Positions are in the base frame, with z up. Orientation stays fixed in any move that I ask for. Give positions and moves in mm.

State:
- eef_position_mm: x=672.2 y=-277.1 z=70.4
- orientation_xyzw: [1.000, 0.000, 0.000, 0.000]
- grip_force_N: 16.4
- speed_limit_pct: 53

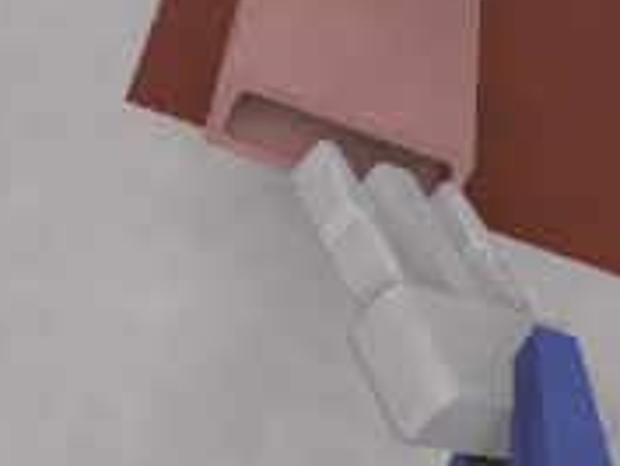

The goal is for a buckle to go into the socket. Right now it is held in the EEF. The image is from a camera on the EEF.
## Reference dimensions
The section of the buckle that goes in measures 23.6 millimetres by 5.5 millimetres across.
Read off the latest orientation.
[1.000, 0.000, 0.000, 0.000]
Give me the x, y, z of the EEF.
x=672.2 y=-277.1 z=70.4
